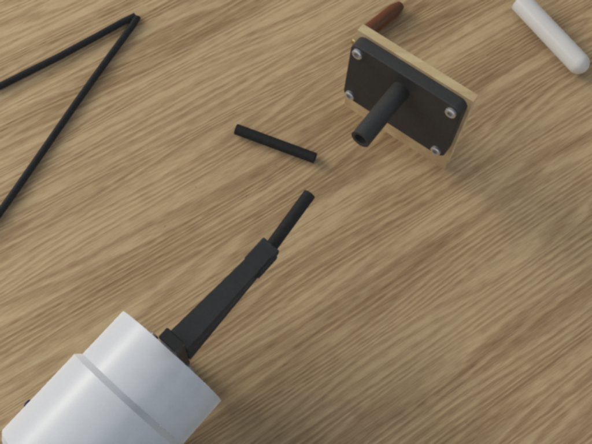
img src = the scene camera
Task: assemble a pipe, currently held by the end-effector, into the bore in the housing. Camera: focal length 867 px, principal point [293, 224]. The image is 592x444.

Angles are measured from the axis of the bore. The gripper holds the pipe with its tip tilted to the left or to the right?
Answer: The tip is tilted to the left.
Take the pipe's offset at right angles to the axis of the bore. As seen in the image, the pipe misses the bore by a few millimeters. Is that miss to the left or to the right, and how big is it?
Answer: To the left, 2.5 mm
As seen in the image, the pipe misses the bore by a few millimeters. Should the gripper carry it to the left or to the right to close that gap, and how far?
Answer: To the right, 2.5 mm
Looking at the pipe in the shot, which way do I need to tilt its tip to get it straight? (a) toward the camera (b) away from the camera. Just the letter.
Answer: b
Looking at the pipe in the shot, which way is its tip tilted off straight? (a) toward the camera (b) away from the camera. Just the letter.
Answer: a
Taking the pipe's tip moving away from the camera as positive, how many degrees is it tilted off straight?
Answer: -6°
